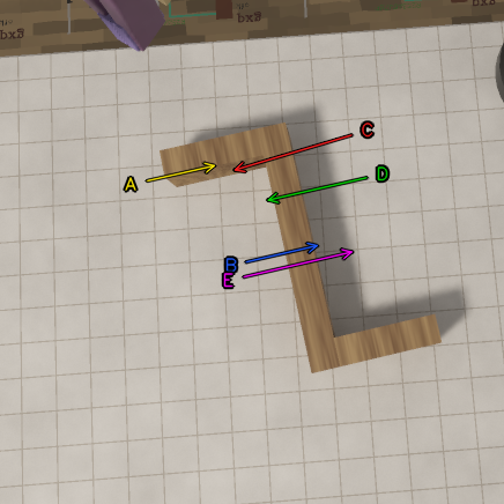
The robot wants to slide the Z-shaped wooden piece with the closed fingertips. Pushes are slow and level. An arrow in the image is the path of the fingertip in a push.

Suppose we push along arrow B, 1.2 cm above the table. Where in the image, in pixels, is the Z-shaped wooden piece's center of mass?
[300, 247]

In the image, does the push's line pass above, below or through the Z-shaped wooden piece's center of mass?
Through it

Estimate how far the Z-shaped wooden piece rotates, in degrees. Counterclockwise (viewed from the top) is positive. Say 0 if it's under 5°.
0
